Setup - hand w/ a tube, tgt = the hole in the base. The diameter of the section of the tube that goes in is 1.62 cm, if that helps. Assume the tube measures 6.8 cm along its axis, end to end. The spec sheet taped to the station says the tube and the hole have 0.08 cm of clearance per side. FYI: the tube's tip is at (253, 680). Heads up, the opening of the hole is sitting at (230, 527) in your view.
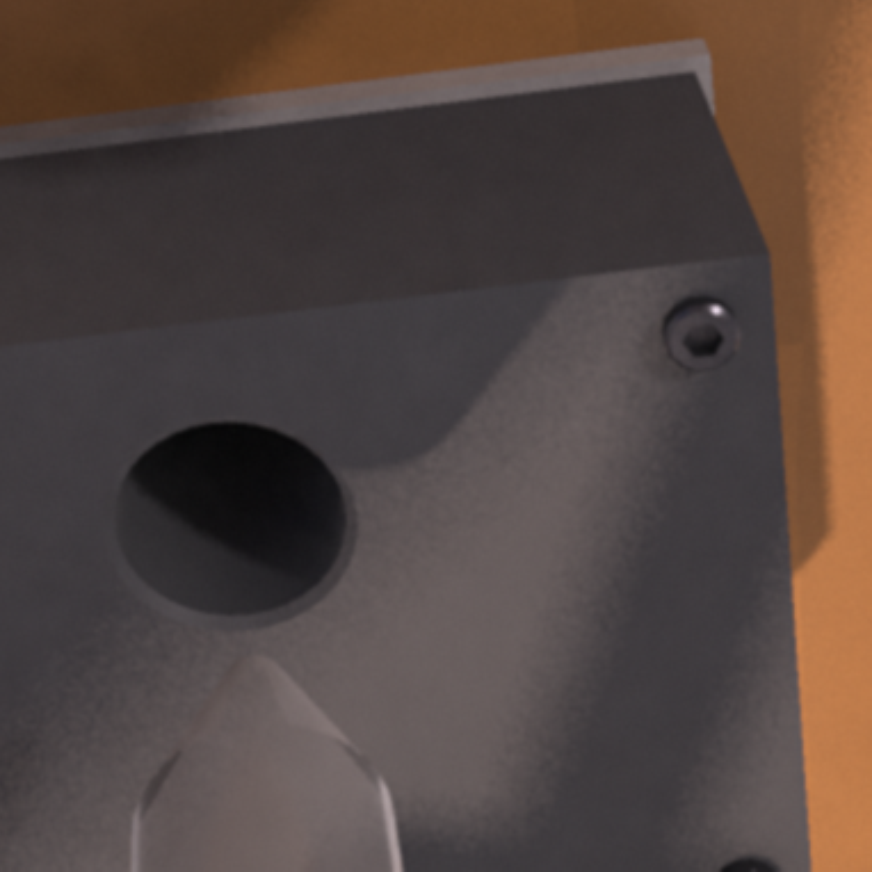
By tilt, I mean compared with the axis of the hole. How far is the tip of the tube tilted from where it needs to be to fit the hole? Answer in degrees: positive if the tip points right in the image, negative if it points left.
-4°
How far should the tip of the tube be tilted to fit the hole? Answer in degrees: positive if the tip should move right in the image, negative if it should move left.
+4°
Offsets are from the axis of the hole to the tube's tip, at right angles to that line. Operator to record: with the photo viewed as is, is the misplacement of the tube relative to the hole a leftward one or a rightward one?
Rightward
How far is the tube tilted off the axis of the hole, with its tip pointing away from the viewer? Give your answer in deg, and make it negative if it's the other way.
3
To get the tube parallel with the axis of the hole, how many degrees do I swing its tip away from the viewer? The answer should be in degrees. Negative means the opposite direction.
-3
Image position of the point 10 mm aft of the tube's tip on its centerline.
(260, 780)
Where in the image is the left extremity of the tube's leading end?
(223, 680)
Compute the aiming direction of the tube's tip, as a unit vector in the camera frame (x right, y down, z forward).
[-0.08, -0.33, 0.94]
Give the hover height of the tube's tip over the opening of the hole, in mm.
17.3
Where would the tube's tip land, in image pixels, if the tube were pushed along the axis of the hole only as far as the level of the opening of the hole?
(260, 526)
